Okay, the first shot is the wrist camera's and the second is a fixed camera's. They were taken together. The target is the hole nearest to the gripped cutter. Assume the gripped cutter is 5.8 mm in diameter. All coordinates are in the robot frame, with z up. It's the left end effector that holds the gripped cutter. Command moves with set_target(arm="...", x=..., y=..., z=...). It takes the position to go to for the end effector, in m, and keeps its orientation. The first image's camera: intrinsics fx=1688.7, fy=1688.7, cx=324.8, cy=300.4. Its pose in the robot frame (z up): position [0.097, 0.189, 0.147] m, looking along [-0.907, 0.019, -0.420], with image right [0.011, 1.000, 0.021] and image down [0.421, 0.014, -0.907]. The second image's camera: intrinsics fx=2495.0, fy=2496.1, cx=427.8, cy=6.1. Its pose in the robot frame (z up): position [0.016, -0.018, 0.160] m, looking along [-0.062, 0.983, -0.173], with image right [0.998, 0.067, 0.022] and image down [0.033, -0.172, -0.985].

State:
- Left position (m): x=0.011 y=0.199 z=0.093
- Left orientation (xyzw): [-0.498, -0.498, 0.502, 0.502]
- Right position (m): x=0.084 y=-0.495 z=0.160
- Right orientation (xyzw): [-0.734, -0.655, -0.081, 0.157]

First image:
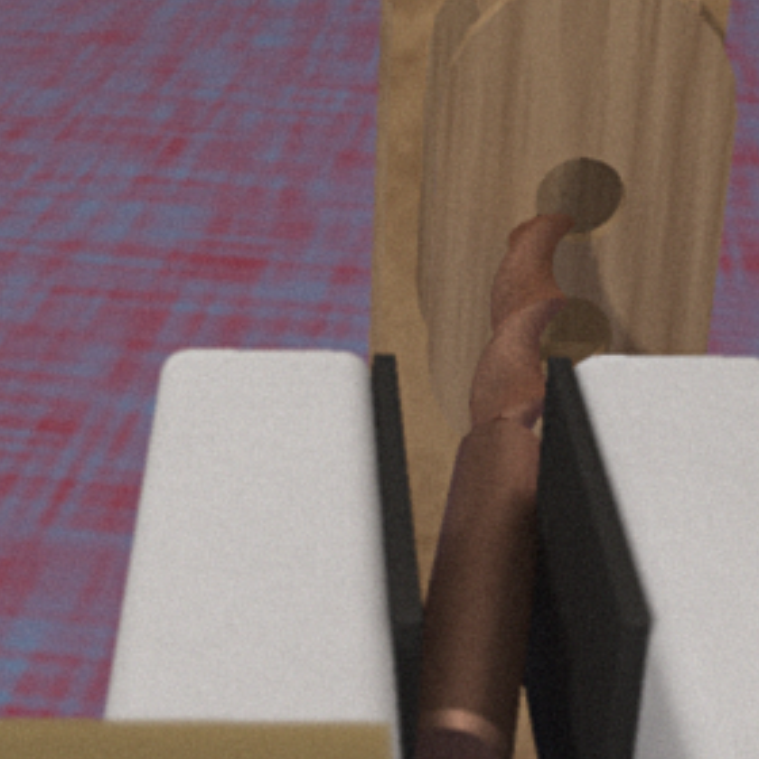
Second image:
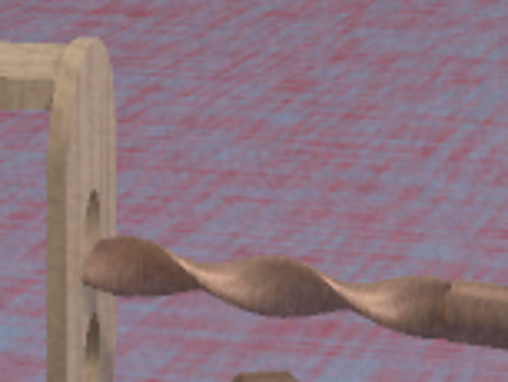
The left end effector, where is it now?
x=0.011 y=0.199 z=0.093
